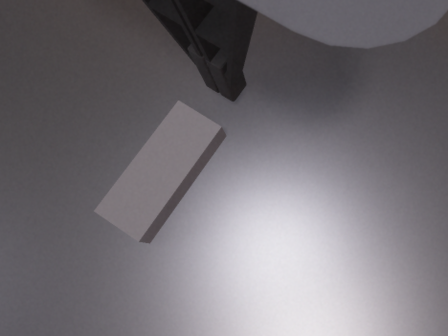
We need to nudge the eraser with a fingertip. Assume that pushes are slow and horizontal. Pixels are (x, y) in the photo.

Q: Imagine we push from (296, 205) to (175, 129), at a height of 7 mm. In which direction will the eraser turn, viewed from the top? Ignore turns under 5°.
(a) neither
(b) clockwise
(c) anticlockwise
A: c
